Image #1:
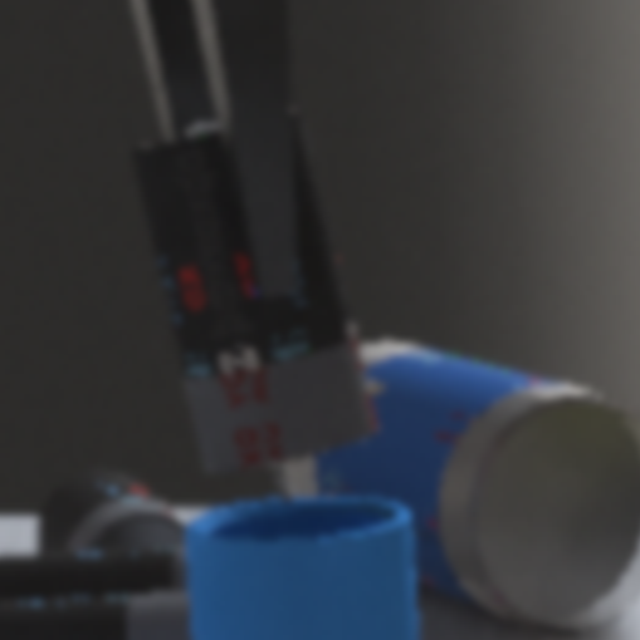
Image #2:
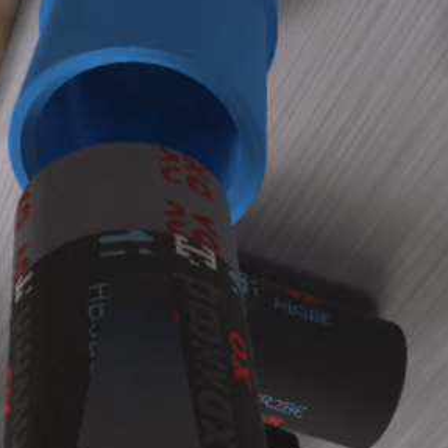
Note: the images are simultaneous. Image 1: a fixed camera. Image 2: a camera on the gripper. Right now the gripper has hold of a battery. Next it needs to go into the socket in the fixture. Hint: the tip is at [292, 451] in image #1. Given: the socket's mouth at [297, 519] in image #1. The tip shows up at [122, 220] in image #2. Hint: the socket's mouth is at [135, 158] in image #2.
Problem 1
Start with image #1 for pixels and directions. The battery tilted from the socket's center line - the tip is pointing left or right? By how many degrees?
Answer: Right, 10°
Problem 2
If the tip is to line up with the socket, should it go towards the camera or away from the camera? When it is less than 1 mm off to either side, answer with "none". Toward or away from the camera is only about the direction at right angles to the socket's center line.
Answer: Towards
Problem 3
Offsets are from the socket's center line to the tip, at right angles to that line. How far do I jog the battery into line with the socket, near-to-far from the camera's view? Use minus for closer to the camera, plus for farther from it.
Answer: -3.7 mm
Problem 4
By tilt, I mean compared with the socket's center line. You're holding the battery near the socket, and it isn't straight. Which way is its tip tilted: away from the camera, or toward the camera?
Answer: toward
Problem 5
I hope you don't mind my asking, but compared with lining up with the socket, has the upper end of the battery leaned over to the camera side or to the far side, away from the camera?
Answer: Far side
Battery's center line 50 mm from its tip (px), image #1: [230, 187]
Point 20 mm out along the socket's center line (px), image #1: [290, 410]
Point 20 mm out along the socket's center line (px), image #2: [122, 237]
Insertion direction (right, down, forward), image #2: [0.10, -0.61, 0.79]
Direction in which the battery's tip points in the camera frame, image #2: [-0.05, -0.69, 0.72]
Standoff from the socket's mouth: 1.18 cm
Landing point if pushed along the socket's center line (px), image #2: [130, 175]
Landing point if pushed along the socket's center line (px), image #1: [296, 515]
